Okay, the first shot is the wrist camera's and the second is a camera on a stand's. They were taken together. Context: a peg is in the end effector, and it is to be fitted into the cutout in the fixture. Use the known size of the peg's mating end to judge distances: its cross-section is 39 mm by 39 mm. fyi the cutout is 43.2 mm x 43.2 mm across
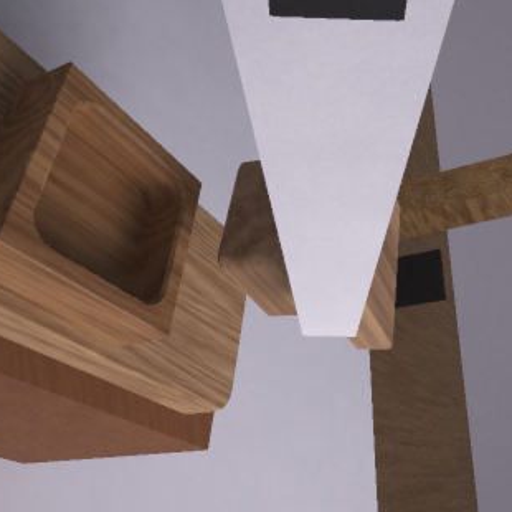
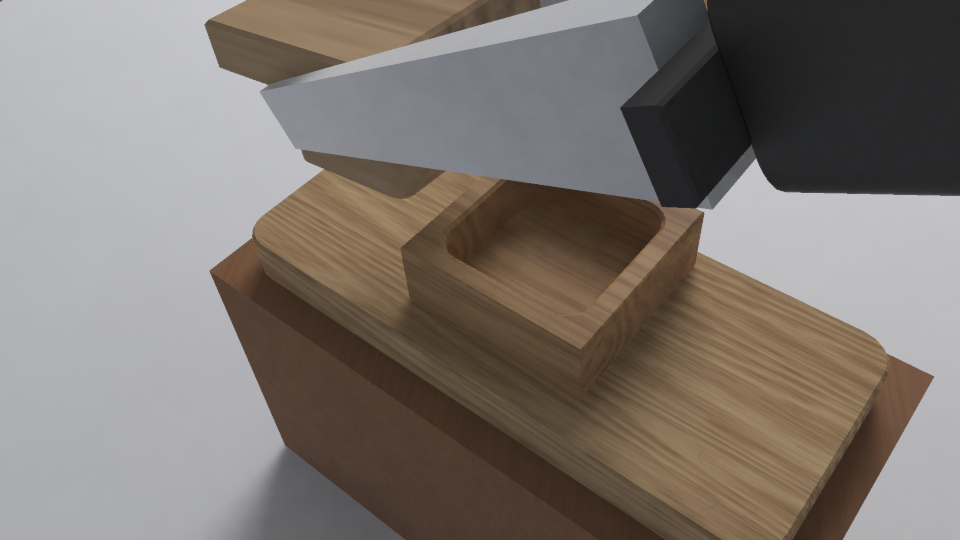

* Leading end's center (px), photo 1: x=255, y=241
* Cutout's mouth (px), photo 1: x=122, y=204
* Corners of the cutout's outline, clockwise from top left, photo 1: x=83, y=93, x=188, y=187, x=159, y=309, x=28, y=230
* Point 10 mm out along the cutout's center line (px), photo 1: x=150, y=196
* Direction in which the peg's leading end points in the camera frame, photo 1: [-0.95, 0.08, 0.31]
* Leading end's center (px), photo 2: x=402, y=144
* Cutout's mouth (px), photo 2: x=553, y=229
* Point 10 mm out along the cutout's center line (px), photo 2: x=553, y=200
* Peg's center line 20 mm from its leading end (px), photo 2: x=387, y=74
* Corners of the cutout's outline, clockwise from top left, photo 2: x=433, y=243, x=535, y=152, x=671, y=215, x=574, y=322
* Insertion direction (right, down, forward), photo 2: [0.06, 0.67, 0.74]
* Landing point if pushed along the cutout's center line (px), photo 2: x=409, y=185
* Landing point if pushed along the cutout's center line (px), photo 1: x=218, y=250
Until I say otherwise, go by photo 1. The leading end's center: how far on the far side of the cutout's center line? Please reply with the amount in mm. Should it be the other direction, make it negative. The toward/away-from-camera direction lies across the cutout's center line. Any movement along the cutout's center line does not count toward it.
37
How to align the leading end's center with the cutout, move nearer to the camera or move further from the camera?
Nearer
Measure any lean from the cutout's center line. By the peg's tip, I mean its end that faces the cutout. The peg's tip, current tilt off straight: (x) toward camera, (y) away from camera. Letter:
x
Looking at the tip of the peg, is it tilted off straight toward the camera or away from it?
Toward
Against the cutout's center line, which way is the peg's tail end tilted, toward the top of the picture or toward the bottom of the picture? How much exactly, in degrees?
7° down
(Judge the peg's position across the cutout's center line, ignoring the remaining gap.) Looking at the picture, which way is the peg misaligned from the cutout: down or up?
Down
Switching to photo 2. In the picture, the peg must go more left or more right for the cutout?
More right
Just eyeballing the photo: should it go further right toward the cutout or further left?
It should go further right.
